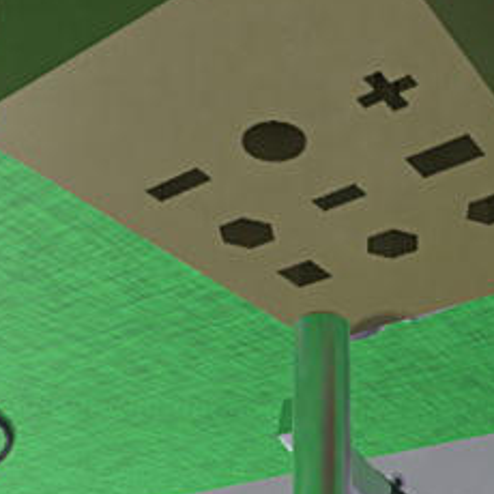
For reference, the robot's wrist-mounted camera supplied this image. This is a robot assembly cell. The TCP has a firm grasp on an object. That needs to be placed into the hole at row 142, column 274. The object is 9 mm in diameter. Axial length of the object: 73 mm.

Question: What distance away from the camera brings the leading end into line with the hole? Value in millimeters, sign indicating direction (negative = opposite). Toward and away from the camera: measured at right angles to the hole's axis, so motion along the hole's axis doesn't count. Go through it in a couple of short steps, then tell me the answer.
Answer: Leading end at (321, 321), hole at (274, 142)
Gap along the axis ≈ 40.6 mm
Pushed straight in, it lands at (319, 104)
Its miss has a component of 38.2 px toward the camera
Scale that way ≈ 3.67 px/mm
Offset = 38.2 / 3.67 = 10.4 mm
Answer: 10.4
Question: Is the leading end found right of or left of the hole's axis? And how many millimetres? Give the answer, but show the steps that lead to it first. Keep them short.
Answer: Leading end at (321, 321), hole at (274, 142)
Gap along the axis ≈ 40.6 mm
Pushed straight in, it lands at (319, 104)
Its miss has a component of 45.1 px right
Scale that way ≈ 5.68 px/mm
Offset = 45.1 / 5.68 = 7.9 mm
Answer: Right, 7.9 mm
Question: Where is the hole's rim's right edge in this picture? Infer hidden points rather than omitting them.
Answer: (307, 142)
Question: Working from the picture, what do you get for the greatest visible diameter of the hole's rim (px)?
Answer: 66 px
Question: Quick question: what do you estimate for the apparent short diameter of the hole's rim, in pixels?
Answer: 41 px
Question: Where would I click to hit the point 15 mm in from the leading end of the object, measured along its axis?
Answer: (321, 410)
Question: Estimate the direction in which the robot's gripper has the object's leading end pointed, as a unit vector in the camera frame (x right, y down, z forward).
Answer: [0.00, -0.96, 0.29]
